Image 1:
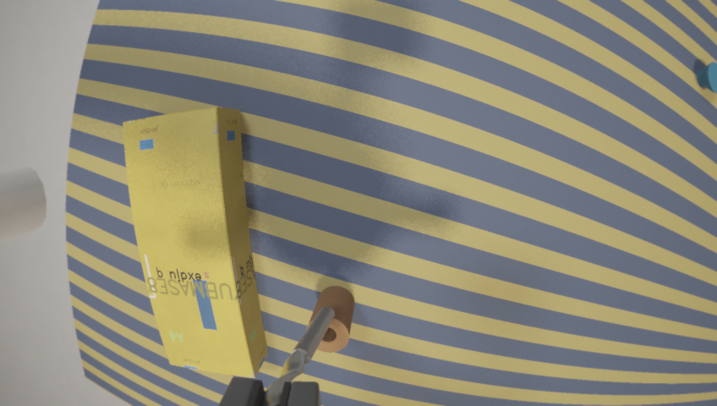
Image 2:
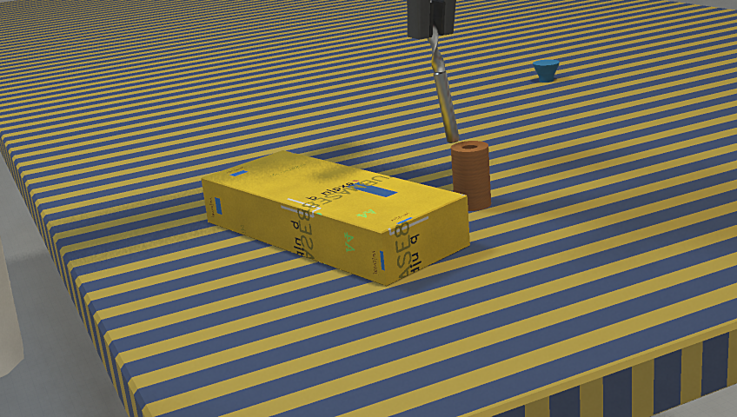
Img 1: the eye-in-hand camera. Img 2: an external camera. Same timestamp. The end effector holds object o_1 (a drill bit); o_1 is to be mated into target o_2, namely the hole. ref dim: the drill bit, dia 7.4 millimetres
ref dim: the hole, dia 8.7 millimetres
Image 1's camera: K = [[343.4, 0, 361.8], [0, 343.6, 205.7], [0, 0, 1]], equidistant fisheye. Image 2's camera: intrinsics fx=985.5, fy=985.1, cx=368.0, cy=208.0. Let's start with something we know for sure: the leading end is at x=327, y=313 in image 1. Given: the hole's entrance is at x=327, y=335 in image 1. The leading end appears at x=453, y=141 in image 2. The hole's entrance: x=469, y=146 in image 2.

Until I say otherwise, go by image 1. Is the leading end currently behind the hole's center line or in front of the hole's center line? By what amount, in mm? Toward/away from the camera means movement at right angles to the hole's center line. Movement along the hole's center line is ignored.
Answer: in front, 12.8 mm
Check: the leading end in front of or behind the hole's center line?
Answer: in front
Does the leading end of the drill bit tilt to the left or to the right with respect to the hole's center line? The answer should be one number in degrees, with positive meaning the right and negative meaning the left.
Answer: 6
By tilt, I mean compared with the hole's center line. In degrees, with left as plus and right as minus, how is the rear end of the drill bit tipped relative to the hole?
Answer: +6°
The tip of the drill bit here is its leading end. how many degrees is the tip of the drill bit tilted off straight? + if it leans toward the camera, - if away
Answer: -4°
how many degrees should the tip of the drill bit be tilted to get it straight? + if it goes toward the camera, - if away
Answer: +4°
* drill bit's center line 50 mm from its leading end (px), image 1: x=292, y=370
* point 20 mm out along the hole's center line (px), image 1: x=320, y=359
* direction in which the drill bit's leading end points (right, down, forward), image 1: [0.15, -0.11, 0.98]
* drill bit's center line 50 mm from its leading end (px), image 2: x=436, y=56
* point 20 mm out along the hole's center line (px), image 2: x=467, y=111
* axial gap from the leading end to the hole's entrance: 0.5 mm
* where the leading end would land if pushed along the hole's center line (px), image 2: x=453, y=142
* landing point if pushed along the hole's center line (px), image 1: x=327, y=312
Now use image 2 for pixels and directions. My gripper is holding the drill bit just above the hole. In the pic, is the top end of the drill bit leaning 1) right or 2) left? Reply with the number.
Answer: 2
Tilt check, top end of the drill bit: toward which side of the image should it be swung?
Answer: Right
